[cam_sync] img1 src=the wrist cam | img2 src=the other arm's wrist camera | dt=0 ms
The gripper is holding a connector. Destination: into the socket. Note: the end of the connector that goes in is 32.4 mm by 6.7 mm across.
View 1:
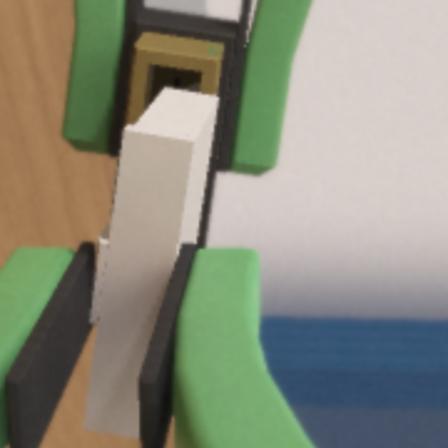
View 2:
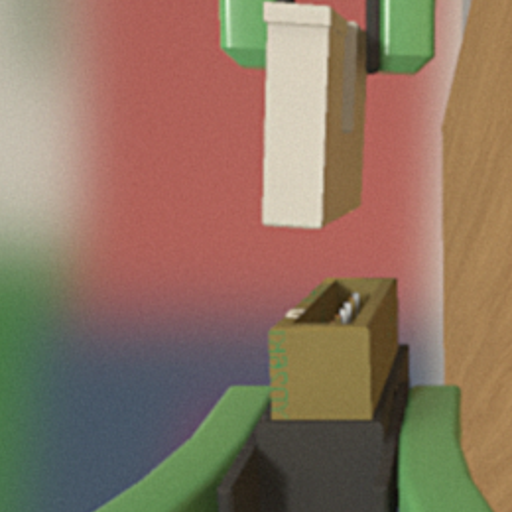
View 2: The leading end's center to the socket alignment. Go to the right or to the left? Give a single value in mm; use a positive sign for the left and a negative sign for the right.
-2.9
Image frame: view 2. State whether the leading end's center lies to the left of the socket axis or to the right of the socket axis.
left
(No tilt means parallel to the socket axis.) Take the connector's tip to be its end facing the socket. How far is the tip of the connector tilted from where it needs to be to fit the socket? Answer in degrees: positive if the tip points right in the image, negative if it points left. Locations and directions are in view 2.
-4°
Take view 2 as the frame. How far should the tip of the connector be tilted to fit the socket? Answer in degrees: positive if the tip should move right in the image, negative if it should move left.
+4°
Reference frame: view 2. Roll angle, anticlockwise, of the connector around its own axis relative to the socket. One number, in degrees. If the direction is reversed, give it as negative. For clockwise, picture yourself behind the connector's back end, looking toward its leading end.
-1
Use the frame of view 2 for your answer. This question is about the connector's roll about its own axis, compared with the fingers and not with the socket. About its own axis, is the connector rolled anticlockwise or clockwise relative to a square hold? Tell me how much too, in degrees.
clockwise, 9°
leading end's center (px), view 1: (173, 215)
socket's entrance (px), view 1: (159, 184)
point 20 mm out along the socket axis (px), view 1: (142, 235)
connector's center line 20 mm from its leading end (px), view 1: (144, 273)
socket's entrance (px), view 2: (343, 298)
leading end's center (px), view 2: (318, 215)
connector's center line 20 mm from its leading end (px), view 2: (324, 61)
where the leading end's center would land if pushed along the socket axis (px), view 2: (321, 298)
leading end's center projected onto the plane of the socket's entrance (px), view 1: (181, 187)
